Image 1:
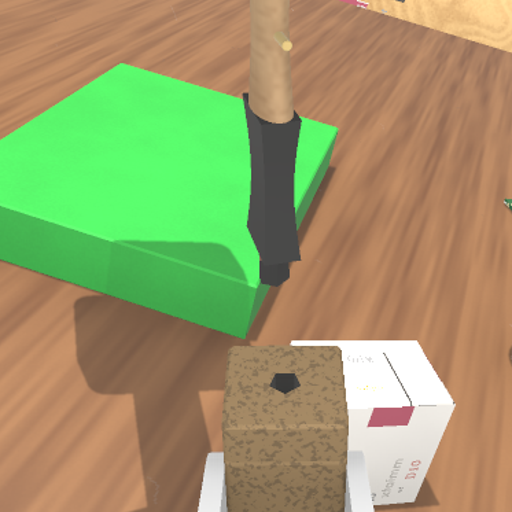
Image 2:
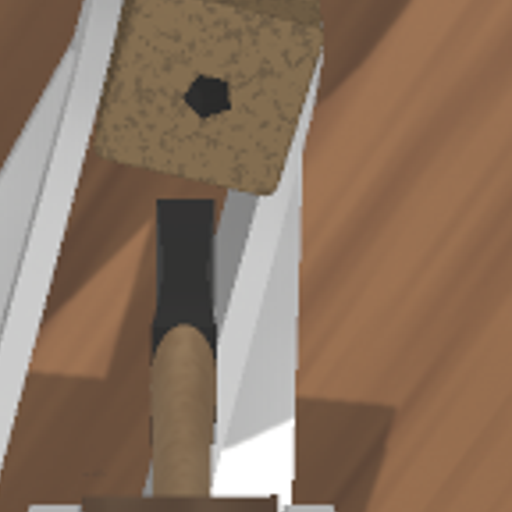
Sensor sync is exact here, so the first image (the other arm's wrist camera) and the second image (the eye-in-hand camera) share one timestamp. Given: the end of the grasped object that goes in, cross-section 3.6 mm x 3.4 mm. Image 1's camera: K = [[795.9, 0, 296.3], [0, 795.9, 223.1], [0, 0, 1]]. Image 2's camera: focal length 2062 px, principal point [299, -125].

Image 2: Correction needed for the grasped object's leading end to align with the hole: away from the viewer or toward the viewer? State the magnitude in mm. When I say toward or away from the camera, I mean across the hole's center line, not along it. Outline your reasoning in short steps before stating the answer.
Image 2: tip at [186, 218], hole at [208, 96]
Image 1: tip at [273, 278], hole at [285, 382]
Let g be the gap along the axis, d the offset away from image 2's camera, and s the offset to the right in image 2
s ≈ -1.7 mm
In image 2 it looks 9.0 mm out along the axis: 0.44 g + 0.9 d + 0.01 s = 9.0
In image 1 it looks 12.1 mm out along the axis: 0.75 g - 0.64 d + 0.17 s = 12.1
Solving: g = 17.7 mm, d = 1.4 mm
Final answer: Toward, 1.4 mm
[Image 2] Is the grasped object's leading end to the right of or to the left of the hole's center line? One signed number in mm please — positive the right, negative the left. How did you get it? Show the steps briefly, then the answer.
Tip at [186, 218], hole at [208, 96]
Gap along the axis ≈ 17.8 mm
Pushed straight in, it lands at [187, 111]
Its miss has a component of 20.5 px to the left
Scale that way ≈ 12.11 px/mm
Offset = 20.5 / 12.11 = 1.7 mm
Final answer: -1.7
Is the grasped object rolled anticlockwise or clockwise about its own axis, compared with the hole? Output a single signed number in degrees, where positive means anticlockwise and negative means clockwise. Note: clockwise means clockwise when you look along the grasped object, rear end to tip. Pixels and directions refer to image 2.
15
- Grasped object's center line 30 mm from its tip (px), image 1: [269, 29]
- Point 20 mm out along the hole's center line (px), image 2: [209, 217]
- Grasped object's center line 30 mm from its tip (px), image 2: [182, 463]
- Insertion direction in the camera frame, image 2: [-0.04, -0.34, 0.94]
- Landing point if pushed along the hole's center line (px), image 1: [275, 391]
